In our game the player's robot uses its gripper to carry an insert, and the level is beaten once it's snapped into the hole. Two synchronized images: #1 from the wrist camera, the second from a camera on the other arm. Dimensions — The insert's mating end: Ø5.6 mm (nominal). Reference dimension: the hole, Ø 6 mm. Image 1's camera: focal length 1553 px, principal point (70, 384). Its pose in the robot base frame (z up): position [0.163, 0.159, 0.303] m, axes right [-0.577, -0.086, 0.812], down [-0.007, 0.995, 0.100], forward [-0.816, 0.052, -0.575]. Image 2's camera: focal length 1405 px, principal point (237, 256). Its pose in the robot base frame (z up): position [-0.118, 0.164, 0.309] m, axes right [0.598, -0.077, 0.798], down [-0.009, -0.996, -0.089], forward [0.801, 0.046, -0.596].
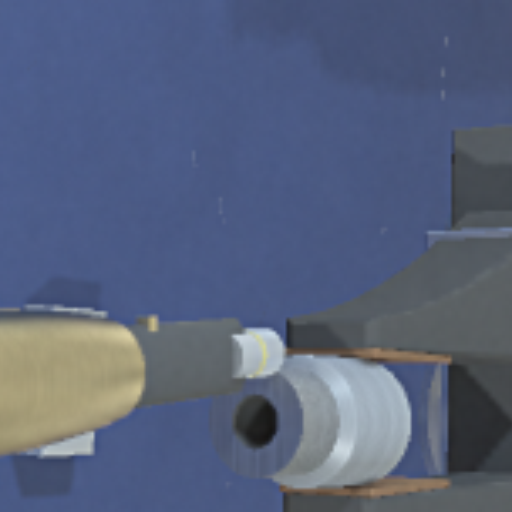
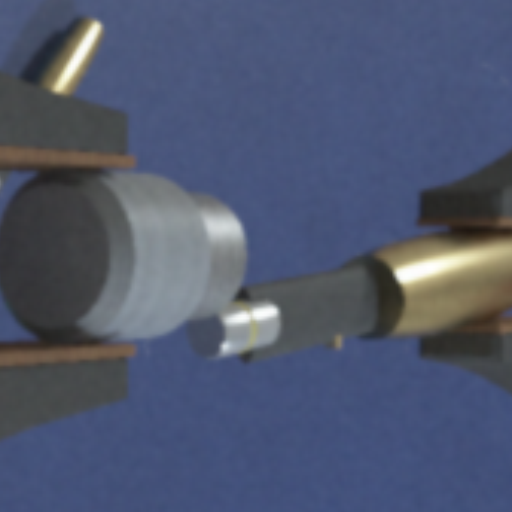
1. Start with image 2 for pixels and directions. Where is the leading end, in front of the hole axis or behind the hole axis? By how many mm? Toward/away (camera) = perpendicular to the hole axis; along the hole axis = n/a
in front, 1 mm

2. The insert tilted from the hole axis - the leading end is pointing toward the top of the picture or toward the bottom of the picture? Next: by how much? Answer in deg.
down, 5°

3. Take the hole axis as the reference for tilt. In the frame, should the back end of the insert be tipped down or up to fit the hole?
down

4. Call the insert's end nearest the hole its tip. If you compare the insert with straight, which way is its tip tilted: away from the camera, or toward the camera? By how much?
Away from the camera, 5 degrees

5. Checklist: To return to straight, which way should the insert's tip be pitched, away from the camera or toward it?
The tip should be pitched 5° toward the camera.

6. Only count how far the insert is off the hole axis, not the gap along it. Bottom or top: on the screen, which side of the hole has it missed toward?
bottom

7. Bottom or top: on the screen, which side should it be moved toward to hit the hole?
top
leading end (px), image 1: (264, 352)
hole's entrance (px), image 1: (255, 421)
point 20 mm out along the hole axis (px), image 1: (150, 421)
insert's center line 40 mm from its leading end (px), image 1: (63, 374)
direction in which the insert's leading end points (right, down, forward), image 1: [0.59, -0.07, 0.80]
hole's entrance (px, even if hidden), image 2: (191, 255)
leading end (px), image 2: (206, 333)
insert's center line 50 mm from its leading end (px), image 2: (428, 284)
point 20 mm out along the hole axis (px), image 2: (282, 255)
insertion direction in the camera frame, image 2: [-0.51, 0.00, -0.86]
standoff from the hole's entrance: 0 mm
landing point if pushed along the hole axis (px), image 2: (203, 333)
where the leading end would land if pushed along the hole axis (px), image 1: (266, 352)

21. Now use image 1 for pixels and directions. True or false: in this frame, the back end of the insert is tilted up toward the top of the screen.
False

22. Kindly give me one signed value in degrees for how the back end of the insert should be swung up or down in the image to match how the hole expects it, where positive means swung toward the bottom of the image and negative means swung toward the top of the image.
-5°
